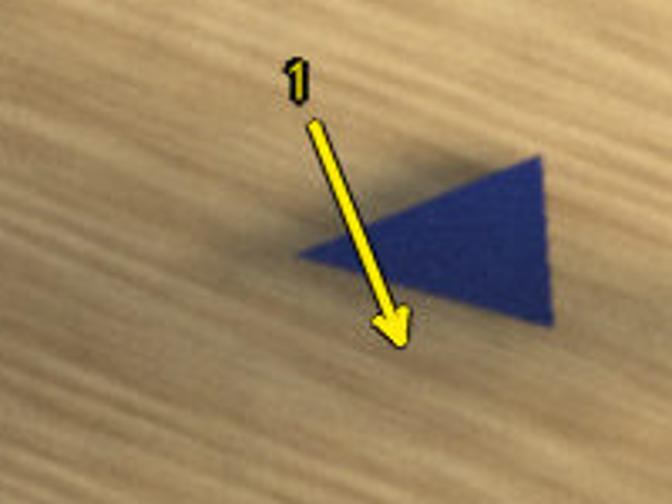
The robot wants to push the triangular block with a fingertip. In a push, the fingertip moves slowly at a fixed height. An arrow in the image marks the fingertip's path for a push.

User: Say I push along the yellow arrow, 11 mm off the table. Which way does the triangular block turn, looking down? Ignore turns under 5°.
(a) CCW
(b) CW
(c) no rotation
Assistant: a
